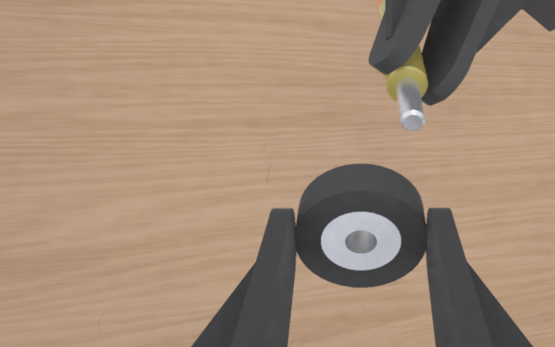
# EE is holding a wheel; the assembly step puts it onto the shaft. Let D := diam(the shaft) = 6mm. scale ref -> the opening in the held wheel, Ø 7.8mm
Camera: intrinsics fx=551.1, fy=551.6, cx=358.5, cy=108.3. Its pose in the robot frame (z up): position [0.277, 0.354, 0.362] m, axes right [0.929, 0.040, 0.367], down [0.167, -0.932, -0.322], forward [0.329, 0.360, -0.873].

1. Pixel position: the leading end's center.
(360, 211)
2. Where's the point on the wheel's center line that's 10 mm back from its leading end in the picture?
(361, 239)
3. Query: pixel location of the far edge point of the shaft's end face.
(413, 130)
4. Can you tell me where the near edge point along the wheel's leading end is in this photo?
(355, 161)
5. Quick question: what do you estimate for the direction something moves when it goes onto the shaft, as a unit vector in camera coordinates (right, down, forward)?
[0.00, -0.52, 0.86]
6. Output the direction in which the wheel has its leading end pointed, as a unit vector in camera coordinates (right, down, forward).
[0.00, -0.52, 0.85]
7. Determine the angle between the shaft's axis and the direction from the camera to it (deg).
33 deg
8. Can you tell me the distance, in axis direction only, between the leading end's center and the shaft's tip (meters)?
0.0002 m
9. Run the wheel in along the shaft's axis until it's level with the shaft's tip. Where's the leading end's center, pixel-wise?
(360, 210)
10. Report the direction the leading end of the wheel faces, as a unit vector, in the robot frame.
[0.20, 0.79, -0.58]
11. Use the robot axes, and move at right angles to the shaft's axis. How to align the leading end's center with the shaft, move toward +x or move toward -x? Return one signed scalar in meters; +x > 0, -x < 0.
0.0028
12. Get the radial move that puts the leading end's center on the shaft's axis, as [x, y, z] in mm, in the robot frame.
[2.8, 17.1, 24.1]
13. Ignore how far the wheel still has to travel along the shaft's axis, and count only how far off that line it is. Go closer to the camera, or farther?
Closer.
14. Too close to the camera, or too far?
Too far.
